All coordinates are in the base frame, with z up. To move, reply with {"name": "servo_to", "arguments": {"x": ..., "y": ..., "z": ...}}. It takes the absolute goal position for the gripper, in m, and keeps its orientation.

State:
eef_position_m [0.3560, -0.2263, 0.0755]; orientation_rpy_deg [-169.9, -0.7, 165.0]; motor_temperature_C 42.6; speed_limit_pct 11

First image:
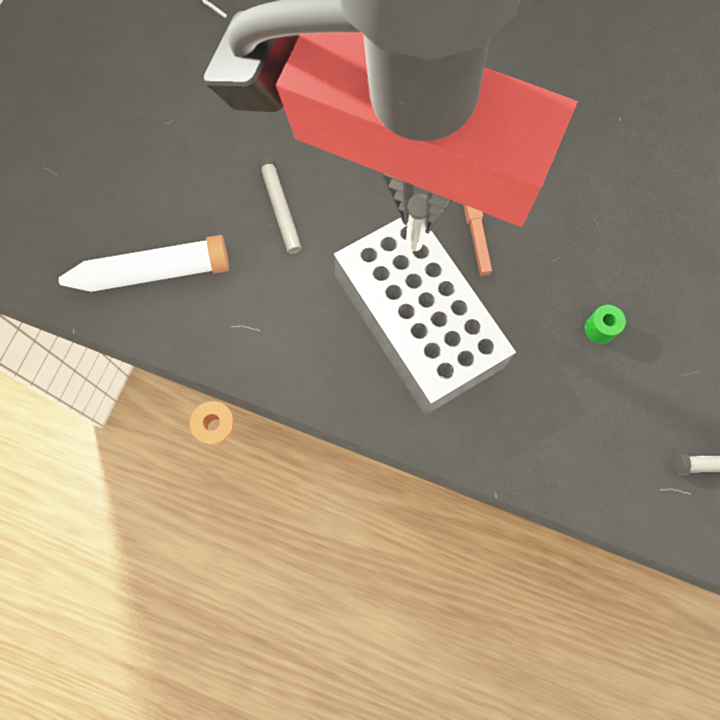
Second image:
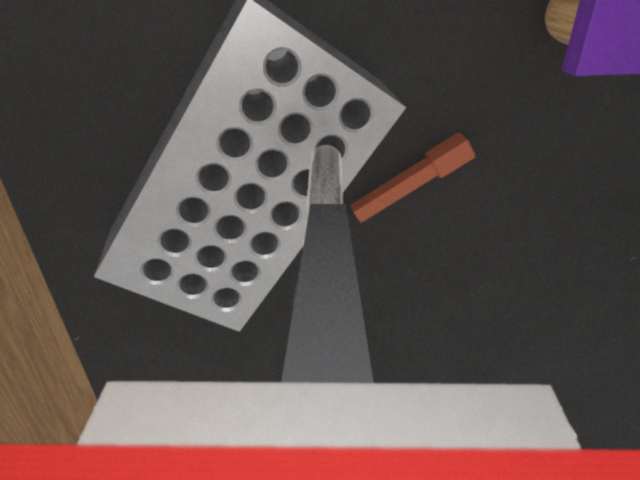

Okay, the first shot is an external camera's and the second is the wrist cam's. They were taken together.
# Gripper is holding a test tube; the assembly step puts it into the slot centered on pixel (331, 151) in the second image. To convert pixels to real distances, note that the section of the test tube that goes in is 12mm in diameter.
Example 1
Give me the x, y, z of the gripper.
[0.3560, -0.2263, 0.0755]
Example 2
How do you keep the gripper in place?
{"name": "servo_to", "arguments": {"x": 0.3560, "y": -0.2263, "z": 0.0755}}
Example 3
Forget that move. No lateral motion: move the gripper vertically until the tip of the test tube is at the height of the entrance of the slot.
{"name": "servo_to", "arguments": {"x": 0.3560, "y": -0.2263, "z": 0.0571}}
